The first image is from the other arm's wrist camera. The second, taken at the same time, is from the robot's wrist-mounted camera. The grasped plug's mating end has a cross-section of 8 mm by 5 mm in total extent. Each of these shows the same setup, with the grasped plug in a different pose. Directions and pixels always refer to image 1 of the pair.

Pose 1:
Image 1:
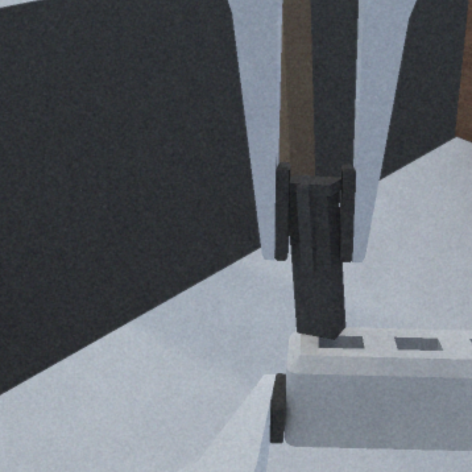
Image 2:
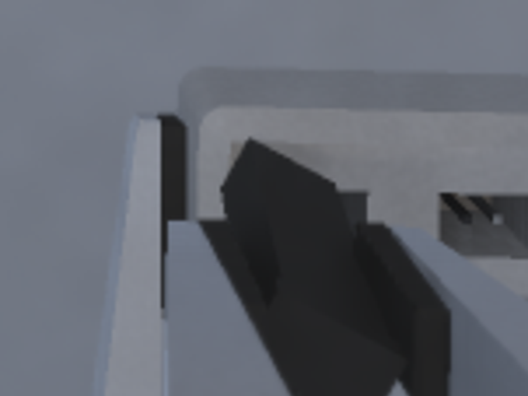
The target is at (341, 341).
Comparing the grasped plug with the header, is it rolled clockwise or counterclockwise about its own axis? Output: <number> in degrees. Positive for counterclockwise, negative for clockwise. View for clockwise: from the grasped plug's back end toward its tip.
-26.1
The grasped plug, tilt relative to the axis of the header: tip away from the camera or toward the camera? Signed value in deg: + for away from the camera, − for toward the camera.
+4.4
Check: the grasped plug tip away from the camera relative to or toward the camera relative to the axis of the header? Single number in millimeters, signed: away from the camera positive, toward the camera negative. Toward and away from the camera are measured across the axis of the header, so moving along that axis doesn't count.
+3.1
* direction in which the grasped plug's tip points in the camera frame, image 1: [0.06, 0.97, 0.22]

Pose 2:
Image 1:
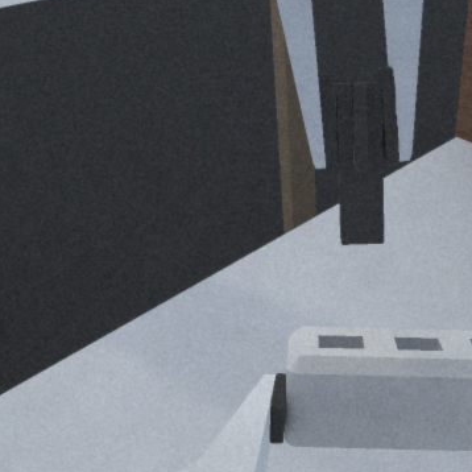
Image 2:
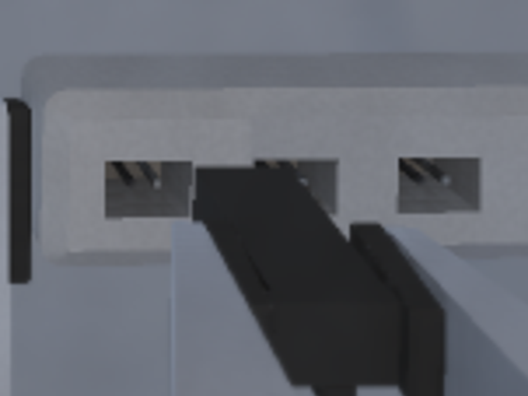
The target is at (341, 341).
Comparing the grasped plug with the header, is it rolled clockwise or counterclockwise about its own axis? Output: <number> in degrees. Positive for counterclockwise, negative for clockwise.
0.0
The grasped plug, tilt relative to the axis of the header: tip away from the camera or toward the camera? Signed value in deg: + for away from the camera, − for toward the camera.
+0.3
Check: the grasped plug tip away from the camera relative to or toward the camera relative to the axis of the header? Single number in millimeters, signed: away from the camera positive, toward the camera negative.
+5.5
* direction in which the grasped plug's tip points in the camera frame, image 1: [0.04, 0.99, 0.15]
